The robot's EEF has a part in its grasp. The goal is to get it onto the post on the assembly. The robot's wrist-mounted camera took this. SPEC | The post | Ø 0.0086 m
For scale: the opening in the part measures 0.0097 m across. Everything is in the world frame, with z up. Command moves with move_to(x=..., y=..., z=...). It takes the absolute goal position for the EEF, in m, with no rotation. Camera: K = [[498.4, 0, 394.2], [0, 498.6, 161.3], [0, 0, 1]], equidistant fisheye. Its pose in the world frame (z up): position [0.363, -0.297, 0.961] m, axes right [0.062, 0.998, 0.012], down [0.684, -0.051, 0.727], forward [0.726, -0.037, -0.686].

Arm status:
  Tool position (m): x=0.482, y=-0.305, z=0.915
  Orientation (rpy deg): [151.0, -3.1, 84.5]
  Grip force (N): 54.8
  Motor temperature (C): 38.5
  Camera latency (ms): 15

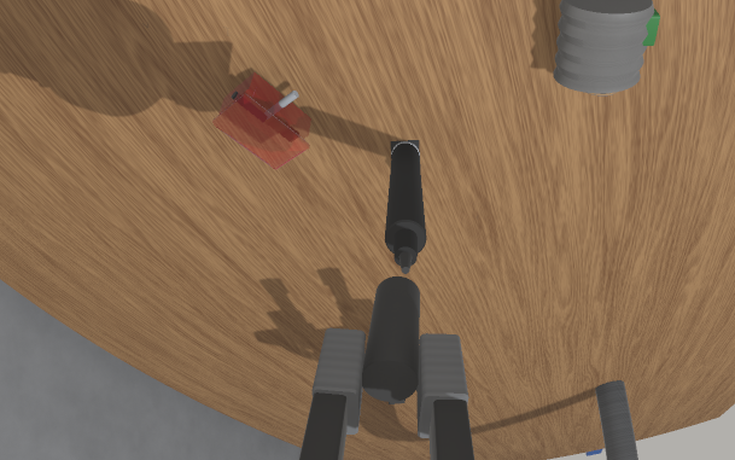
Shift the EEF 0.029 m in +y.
move_to(x=0.482, y=-0.276, z=0.915)
